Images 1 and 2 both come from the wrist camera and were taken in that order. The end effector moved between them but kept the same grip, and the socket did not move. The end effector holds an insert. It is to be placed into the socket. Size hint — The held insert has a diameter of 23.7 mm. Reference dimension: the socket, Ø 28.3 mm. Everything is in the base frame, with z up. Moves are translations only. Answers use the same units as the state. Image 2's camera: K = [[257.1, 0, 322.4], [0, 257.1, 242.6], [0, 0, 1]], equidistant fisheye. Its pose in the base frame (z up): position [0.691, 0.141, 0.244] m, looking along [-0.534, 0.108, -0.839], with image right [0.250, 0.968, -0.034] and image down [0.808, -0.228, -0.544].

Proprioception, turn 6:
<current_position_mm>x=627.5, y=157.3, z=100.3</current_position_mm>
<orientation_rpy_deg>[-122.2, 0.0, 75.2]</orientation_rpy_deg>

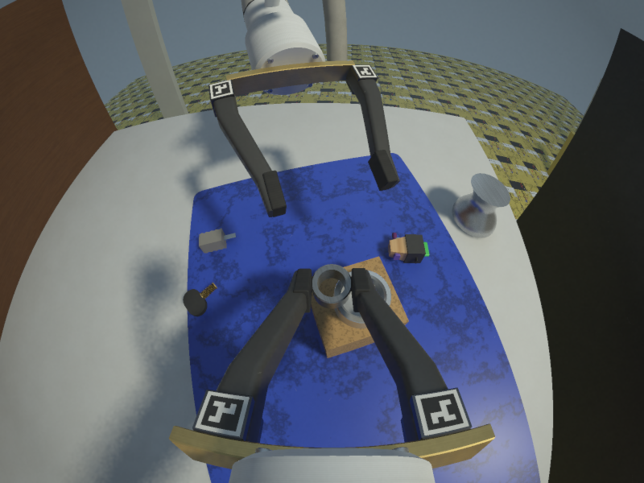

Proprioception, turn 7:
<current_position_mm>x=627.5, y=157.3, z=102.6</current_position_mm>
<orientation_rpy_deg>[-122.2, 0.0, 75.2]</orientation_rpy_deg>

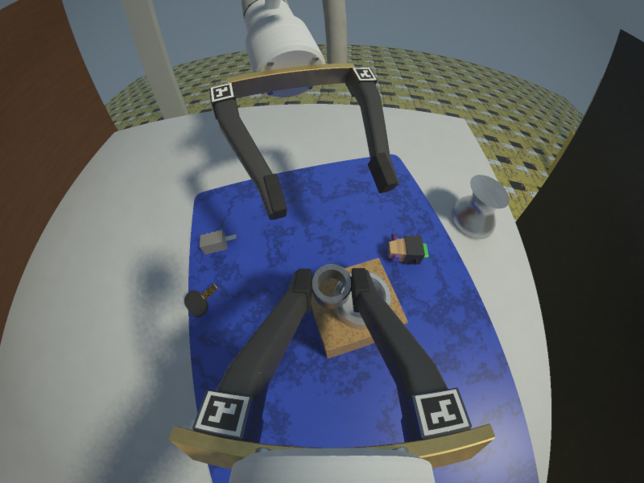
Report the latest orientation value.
[-122.2, 0.0, 75.2]
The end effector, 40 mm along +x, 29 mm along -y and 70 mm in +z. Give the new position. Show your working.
Now at x=627.5, y=157.3, z=102.6
Move by x=40.0, y=-29.0, z=70.0
x: 627.5 + 40.0 = 667.5
y: 157.3 - 29.0 = 128.3
z: 102.6 + 70.0 = 172.6
=> x=667.5, y=128.3, z=172.6
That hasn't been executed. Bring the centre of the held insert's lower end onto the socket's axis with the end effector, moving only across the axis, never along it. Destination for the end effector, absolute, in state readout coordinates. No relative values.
x=634.9, y=175.9, z=102.6
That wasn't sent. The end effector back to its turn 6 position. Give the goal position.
x=627.5, y=157.3, z=100.3
